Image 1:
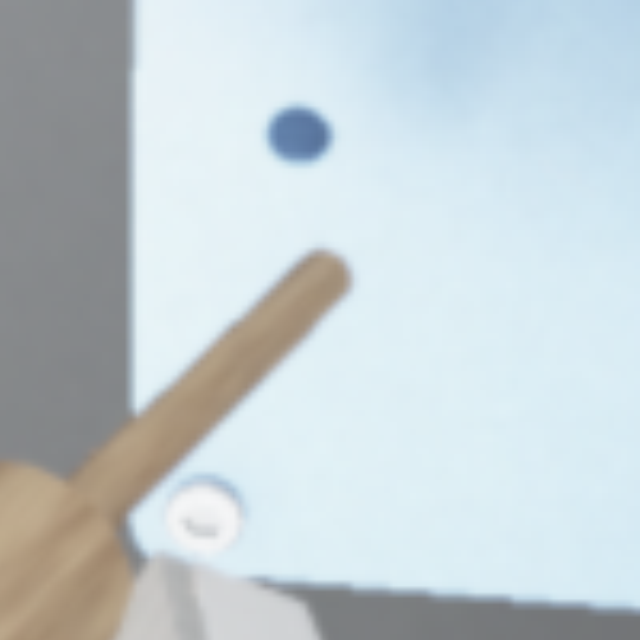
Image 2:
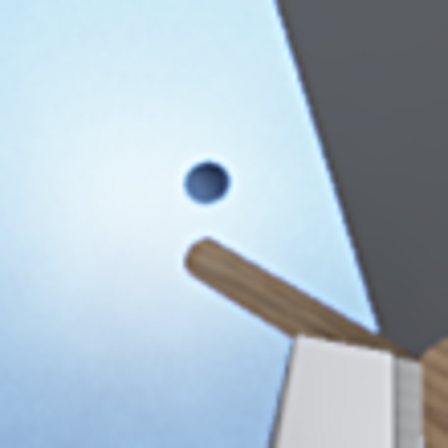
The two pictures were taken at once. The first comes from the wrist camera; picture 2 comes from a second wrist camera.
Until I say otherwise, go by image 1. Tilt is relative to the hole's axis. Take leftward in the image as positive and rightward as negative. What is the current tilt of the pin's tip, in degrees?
-19.5°
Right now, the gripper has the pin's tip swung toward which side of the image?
Right
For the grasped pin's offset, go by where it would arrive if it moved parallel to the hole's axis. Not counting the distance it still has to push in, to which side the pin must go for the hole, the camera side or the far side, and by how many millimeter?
To the camera side, 1 mm.
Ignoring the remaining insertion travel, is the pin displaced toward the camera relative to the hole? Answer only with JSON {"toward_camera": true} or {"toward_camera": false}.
{"toward_camera": false}
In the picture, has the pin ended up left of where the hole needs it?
No
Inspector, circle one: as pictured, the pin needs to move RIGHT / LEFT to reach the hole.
Left
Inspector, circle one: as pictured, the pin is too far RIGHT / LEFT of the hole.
Right
